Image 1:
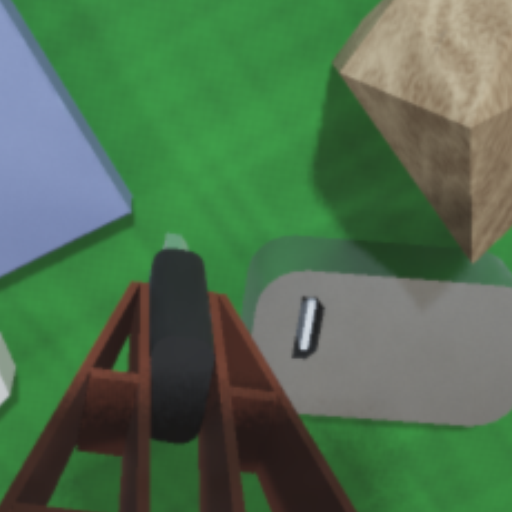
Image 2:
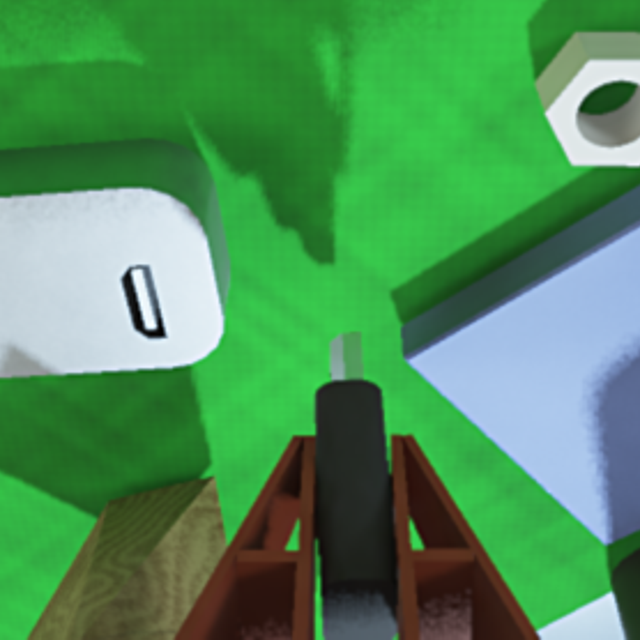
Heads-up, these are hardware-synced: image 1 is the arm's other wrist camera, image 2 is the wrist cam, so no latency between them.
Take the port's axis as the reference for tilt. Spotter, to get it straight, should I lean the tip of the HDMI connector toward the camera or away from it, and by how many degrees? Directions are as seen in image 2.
Away from the camera, 6°
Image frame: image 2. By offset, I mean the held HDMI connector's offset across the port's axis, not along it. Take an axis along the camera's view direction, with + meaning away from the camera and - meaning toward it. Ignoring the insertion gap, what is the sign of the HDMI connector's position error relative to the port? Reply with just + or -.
+
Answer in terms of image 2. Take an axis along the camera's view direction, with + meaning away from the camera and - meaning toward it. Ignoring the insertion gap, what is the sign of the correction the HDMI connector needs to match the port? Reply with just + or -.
-
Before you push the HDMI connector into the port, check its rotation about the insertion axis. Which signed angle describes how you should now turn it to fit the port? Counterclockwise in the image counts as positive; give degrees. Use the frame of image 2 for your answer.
+4°
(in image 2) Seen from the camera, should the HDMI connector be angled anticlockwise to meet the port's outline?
Yes
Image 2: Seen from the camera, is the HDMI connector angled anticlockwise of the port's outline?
No
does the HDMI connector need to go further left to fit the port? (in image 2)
yes
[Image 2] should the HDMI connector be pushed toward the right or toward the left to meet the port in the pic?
toward the left
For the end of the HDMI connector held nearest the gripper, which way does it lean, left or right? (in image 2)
right
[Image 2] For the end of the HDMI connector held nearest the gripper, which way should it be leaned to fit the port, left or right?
left
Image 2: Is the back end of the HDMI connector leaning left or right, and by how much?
Right, 3°
